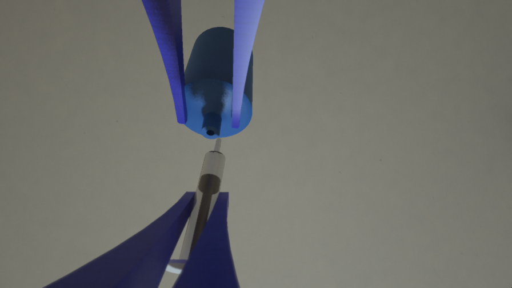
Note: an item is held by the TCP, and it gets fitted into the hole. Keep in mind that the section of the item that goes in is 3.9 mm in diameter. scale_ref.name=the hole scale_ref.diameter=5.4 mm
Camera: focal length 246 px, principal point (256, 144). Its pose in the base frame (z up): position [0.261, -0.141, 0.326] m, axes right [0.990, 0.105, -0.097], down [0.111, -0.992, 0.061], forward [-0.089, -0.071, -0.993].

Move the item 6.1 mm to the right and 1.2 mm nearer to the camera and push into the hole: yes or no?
No. That move goes the wrong way. Swing the item's rear end 3° to the right and 2° further from the camera, pivoting on its tip. Move the item 6.1 mm to the left and 1.2 mm nearer to the camera. Then slide it straight in.
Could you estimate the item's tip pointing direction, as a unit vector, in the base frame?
[-0.10, 0.67, -0.74]
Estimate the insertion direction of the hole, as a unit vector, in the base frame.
[-0.14, 0.70, -0.70]
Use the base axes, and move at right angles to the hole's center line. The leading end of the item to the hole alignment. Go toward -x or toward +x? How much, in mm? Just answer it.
5.7 mm -x
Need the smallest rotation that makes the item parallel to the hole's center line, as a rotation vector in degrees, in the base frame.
[3, 2, 1]
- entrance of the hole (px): (210, 132)
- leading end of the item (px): (219, 139)
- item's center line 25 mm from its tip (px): (212, 169)
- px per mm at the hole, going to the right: 1.6
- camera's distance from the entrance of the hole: 16.5 cm
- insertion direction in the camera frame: [0.00, -0.75, 0.66]
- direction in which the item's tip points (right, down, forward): [0.04, -0.72, 0.70]
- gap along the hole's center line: 3.7 mm
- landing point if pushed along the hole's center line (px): (219, 135)
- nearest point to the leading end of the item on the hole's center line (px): (209, 137)
